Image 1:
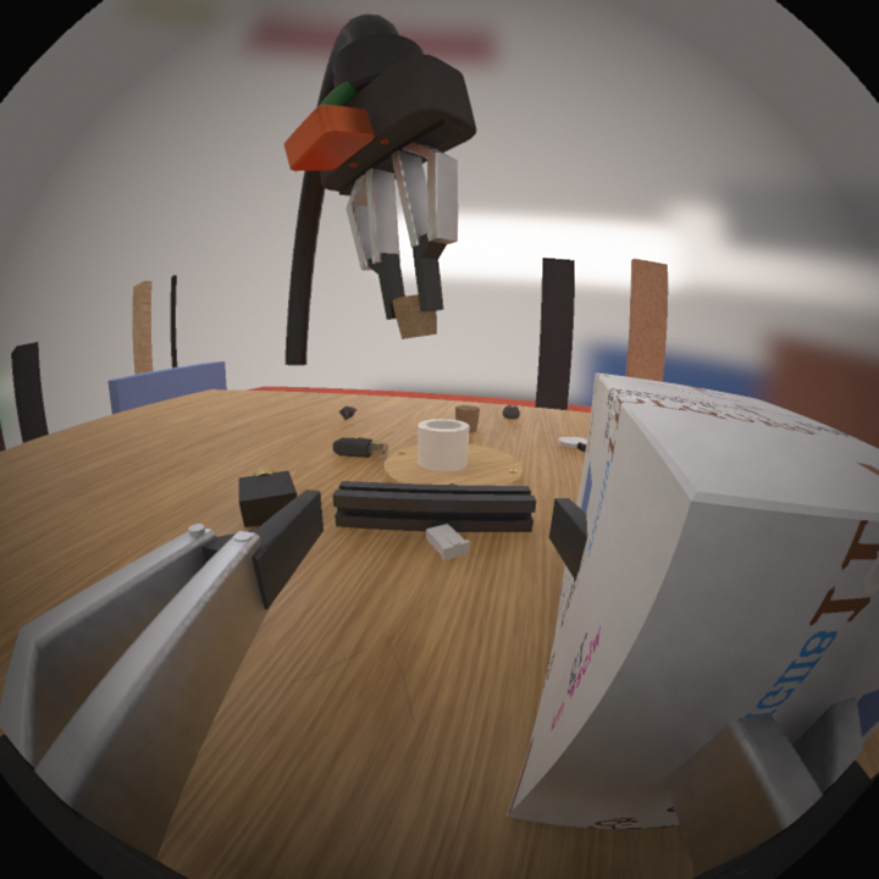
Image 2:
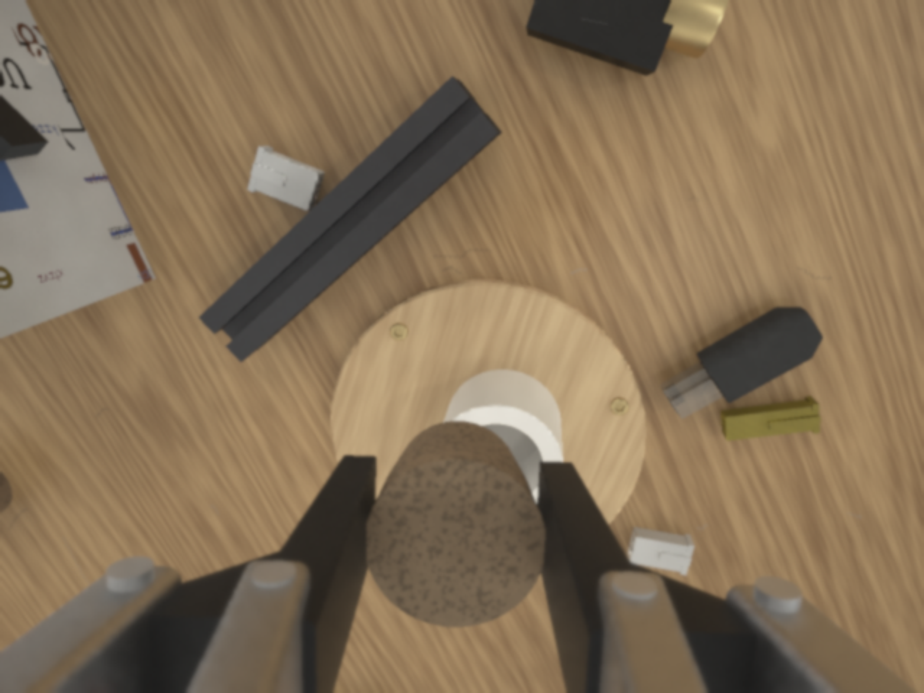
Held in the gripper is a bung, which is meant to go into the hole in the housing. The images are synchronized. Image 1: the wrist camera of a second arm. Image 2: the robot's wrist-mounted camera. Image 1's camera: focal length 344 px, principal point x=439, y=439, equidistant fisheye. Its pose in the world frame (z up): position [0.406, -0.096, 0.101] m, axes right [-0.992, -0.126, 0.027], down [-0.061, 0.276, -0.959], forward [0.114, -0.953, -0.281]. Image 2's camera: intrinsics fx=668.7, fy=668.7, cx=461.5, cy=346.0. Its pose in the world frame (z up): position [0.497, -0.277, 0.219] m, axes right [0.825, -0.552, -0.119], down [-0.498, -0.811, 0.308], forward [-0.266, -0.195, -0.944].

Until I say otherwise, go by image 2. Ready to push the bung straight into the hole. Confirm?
Not yet. Swing the bung's tail end 5° to the left and 8° further from the camera, pivoting on its leading end. Move the bung 8.7 mm to the right and 31.2 mm further from the camera. Then push it straight in.
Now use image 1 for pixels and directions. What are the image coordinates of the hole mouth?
x=443, y=424
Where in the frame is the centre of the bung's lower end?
x=419, y=336
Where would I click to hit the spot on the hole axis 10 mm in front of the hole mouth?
x=444, y=411
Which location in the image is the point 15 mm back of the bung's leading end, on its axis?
x=416, y=314
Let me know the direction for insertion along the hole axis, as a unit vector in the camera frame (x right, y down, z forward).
[-0.03, 0.96, 0.28]
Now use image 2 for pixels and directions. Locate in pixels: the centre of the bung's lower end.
x=457, y=478
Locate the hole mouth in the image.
x=497, y=465
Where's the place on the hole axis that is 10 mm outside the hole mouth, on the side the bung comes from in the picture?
x=494, y=482
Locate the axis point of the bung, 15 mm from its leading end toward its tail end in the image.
x=456, y=512
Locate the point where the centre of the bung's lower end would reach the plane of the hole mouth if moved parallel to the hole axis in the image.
x=486, y=365
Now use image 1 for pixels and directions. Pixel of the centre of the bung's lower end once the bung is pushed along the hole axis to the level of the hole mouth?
x=417, y=433
